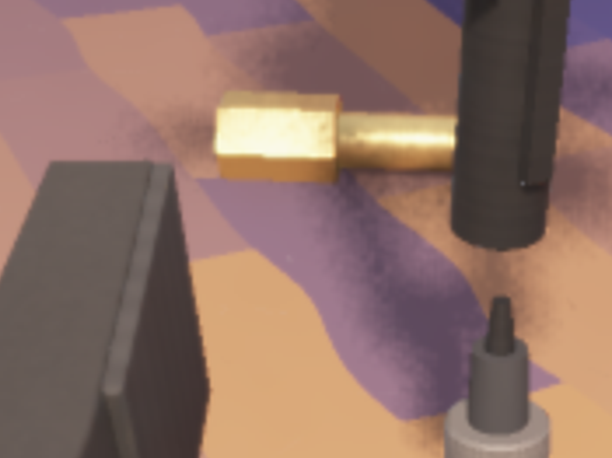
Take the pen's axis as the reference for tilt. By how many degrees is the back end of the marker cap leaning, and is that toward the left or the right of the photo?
3°, toward the right.
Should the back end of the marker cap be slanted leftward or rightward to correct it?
It should be slanted leftward.
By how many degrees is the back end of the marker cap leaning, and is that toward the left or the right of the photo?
3°, toward the right.
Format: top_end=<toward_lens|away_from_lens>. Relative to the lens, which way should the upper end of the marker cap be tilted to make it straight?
top_end=away_from_lens
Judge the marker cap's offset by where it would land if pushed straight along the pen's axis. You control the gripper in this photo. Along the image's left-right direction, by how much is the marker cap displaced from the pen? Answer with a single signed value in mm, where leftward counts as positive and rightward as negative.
+0.9 mm
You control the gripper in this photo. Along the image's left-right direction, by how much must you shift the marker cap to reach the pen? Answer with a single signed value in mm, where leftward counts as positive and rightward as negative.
-0.9 mm
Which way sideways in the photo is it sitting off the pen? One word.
left
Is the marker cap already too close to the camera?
No
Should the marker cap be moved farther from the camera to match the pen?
No
